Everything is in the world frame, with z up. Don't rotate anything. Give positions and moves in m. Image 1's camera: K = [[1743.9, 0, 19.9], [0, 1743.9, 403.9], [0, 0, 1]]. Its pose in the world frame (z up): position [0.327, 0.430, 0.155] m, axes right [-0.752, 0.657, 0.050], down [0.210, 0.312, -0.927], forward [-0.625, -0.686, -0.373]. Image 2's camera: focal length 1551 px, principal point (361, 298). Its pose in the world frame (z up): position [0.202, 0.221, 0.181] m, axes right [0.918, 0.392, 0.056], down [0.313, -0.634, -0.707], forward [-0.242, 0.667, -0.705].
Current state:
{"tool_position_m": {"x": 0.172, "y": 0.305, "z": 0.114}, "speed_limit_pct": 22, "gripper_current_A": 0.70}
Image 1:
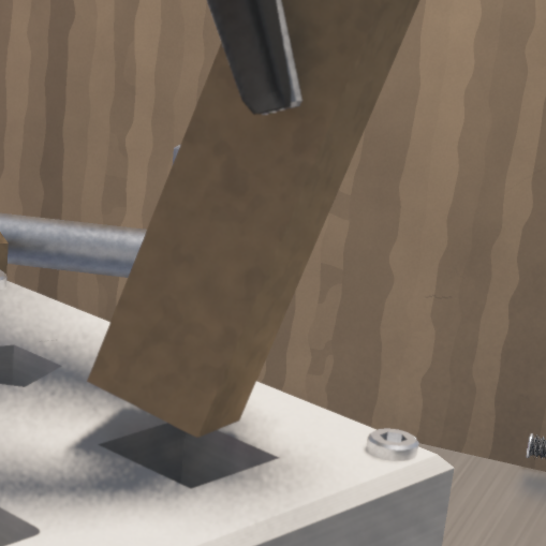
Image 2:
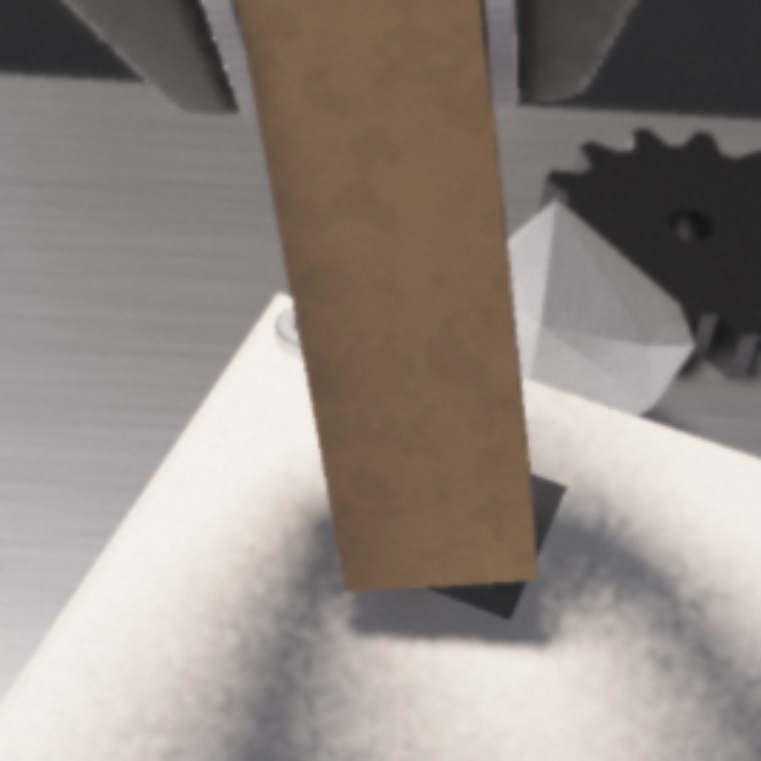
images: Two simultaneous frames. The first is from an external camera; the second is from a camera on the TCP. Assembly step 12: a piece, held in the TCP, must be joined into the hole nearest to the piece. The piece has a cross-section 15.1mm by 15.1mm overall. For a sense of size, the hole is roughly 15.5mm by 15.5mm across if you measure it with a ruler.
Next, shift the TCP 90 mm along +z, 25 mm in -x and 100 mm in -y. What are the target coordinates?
{"x": 0.147, "y": 0.205, "z": 0.204}

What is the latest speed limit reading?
22%

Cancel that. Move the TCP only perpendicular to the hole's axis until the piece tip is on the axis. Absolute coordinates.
{"x": 0.172, "y": 0.310, "z": 0.114}
